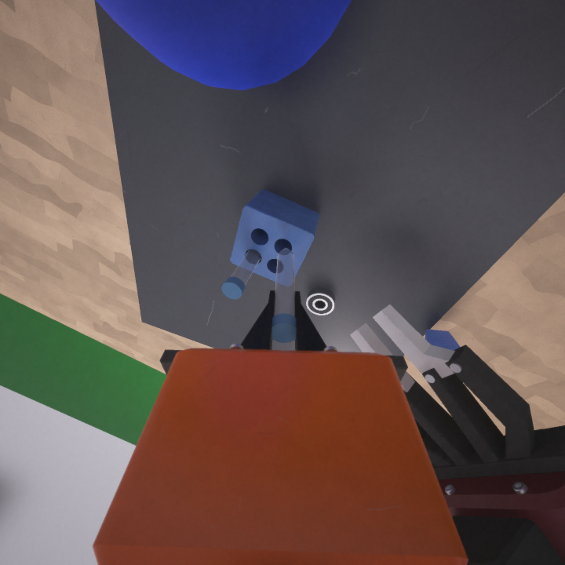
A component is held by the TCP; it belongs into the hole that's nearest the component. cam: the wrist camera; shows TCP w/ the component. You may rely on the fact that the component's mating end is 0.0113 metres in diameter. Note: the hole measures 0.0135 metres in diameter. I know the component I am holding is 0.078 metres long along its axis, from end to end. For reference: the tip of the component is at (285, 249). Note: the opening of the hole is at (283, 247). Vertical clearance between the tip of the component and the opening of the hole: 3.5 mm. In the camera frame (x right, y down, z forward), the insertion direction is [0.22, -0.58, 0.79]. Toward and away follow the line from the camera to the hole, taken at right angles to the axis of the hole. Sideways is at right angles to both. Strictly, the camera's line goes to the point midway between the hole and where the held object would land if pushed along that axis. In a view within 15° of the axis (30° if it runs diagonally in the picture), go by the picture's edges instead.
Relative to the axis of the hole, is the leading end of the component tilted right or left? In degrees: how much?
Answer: 11° left
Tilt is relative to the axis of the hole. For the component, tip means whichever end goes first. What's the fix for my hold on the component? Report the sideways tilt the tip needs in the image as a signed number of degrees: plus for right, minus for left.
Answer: 11°
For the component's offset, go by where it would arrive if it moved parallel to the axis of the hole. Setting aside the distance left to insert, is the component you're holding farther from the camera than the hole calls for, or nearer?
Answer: Nearer
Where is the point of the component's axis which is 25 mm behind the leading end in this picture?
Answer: (285, 269)
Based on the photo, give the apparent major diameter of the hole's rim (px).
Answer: 18
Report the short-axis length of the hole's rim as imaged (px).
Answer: 16
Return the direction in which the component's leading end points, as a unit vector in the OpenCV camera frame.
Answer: [0.02, -0.60, 0.80]
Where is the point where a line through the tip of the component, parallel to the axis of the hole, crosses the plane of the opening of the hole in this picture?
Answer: (286, 247)
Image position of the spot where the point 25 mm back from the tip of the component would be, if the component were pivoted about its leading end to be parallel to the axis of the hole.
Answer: (277, 268)
